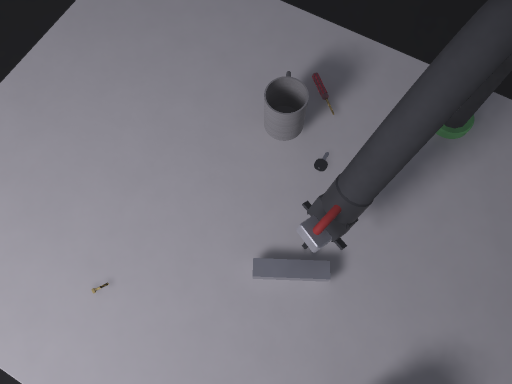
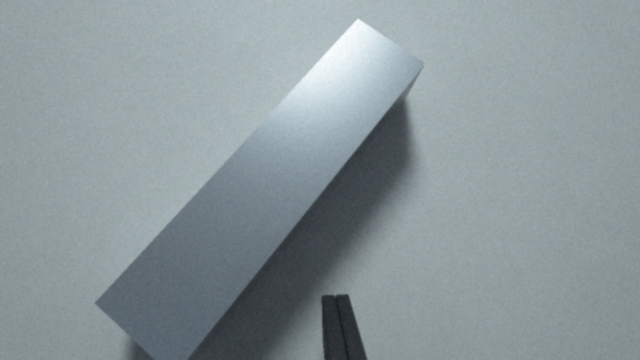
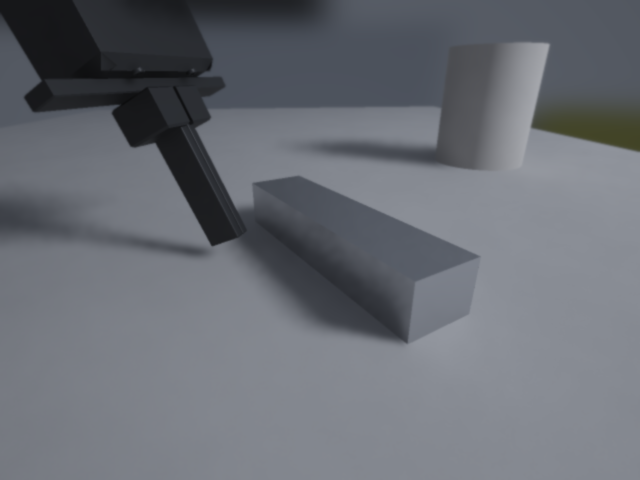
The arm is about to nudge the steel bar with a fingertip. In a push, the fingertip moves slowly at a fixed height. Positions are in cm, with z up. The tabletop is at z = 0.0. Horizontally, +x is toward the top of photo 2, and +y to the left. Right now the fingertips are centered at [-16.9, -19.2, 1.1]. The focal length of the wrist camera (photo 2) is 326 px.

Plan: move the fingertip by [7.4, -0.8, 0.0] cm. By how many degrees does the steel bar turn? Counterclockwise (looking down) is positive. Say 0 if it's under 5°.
12

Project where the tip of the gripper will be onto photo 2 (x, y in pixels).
[353, 126]

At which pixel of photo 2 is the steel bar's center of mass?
[283, 178]
